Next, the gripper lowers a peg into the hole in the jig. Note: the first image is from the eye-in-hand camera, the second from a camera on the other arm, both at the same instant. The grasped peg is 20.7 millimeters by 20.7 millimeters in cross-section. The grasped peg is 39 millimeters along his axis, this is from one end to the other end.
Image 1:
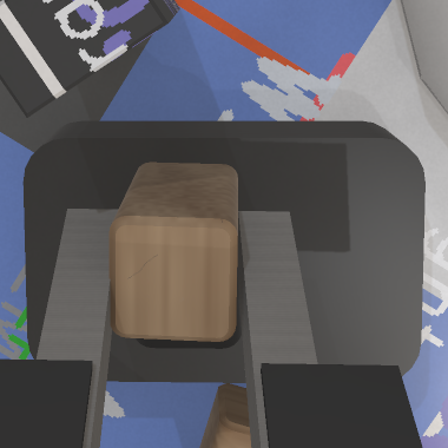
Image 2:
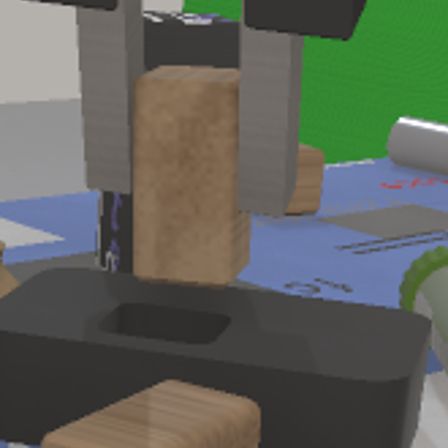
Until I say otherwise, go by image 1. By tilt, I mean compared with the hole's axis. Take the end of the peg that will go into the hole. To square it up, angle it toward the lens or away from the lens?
Away from the lens
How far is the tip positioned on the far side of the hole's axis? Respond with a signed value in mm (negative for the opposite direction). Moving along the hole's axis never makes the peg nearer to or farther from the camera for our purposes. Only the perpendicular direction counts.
-19.9
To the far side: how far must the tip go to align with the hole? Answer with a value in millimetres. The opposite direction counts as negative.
19.9
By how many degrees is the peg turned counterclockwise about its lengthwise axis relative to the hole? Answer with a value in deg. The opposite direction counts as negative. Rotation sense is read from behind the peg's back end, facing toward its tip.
-1
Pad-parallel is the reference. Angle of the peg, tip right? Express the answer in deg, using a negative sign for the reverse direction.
4
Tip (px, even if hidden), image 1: (186, 211)
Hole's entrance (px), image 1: (187, 295)
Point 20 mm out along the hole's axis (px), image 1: (185, 333)
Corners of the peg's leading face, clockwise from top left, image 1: (142, 166), (232, 168), (230, 255), (142, 252)
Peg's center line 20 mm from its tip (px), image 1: (180, 243)
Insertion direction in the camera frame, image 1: [0.04, -0.11, 0.99]
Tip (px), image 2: (191, 273)
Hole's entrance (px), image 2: (165, 322)
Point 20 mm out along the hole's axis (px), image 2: (171, 218)
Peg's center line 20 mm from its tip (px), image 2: (193, 173)
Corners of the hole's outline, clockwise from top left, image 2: (89, 330), (123, 300), (236, 316), (210, 346)
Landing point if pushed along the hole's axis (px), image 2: (190, 299)
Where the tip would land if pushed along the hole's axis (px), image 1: (187, 204)
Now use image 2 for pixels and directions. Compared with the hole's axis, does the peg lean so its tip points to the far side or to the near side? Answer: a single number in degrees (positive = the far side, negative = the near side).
1
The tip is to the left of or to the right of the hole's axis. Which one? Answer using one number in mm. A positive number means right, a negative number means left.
4.7
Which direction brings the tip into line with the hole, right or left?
Left
